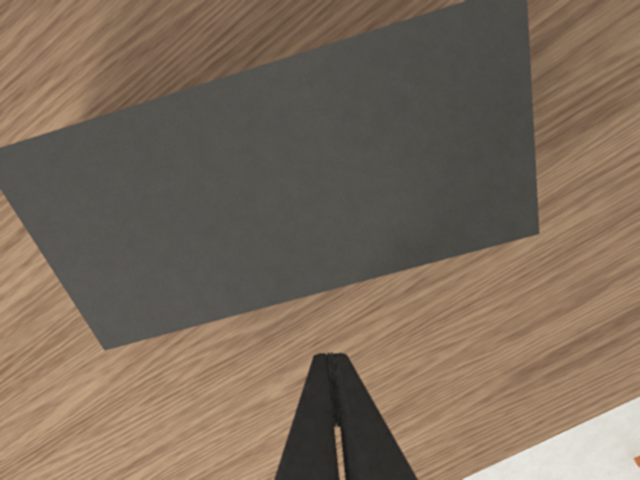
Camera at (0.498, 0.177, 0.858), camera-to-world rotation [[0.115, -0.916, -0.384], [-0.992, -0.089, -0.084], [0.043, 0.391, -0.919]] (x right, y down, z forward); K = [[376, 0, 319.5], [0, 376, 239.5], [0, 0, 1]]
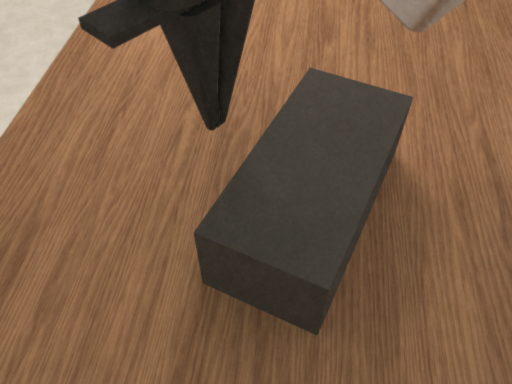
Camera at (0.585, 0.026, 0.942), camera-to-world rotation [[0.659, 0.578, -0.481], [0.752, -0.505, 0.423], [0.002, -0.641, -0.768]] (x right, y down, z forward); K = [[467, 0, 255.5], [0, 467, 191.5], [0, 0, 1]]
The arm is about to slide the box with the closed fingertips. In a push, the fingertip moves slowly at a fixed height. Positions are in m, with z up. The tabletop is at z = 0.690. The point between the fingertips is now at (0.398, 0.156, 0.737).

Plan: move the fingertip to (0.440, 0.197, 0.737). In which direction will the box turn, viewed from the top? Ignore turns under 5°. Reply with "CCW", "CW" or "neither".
CW

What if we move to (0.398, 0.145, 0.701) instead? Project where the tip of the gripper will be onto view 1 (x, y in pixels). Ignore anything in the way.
(347, 307)

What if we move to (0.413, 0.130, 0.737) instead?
(403, 329)

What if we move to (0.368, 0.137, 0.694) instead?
(352, 348)

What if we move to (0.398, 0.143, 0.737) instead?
(363, 359)

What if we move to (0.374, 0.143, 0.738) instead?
(355, 404)

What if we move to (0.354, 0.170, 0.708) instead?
(289, 383)

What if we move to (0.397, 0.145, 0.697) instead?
(347, 304)
